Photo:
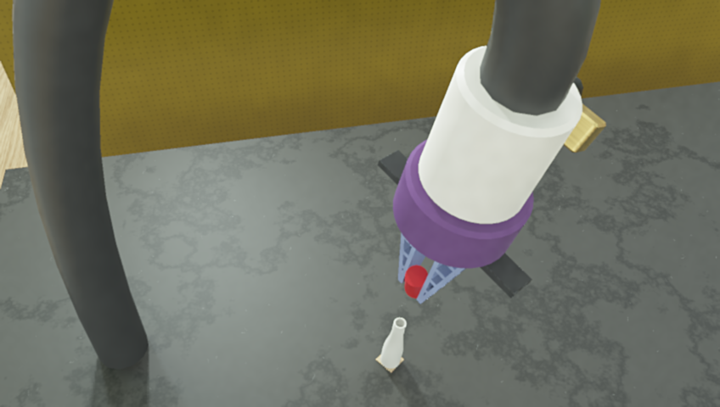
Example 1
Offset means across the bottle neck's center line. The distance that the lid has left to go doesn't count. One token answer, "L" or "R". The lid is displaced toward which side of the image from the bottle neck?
R
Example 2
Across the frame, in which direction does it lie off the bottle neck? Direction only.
right
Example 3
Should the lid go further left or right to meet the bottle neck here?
left
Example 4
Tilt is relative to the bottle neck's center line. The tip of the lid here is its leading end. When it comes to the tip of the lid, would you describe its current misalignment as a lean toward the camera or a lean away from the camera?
Away
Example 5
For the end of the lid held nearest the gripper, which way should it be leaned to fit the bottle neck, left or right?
right
